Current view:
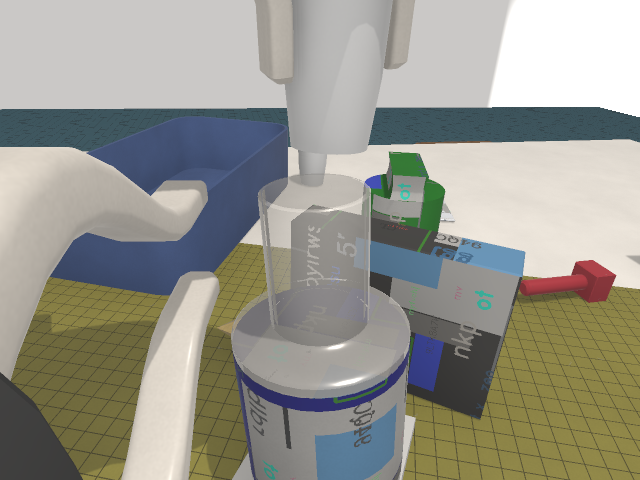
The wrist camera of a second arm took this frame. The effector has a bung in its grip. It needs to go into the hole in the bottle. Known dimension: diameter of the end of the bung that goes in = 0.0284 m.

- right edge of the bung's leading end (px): (366, 148)
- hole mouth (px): (314, 189)
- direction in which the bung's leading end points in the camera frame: [-0.05, 0.92, 0.39]
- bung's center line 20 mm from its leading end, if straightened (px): (326, 77)
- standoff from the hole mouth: 8.3 mm

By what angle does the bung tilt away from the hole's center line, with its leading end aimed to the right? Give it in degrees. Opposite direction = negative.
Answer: -5

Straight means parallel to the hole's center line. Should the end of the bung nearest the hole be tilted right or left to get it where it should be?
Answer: right
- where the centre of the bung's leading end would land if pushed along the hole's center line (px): (329, 172)
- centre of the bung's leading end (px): (328, 146)
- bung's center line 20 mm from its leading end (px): (332, 76)
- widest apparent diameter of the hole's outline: 104 px
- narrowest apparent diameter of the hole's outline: 35 px

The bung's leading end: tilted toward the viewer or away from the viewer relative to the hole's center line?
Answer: toward

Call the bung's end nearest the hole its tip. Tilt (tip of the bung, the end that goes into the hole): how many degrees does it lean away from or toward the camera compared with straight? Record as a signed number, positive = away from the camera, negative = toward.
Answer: -3°

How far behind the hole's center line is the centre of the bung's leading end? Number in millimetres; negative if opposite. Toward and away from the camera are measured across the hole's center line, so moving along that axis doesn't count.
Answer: 16.1

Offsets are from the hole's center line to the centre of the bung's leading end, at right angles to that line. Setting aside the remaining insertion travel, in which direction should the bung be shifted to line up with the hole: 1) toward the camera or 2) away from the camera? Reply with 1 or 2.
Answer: 1
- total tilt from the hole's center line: 6°
